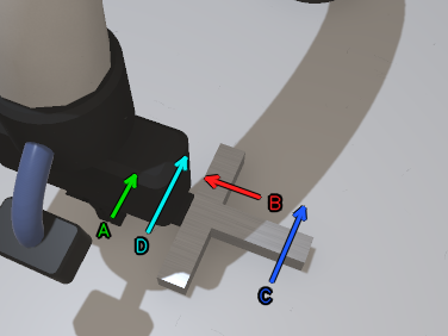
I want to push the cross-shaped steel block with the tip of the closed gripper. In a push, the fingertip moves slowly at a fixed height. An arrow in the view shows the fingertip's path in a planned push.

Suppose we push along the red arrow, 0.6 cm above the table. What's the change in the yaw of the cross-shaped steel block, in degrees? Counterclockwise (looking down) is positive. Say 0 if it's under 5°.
22
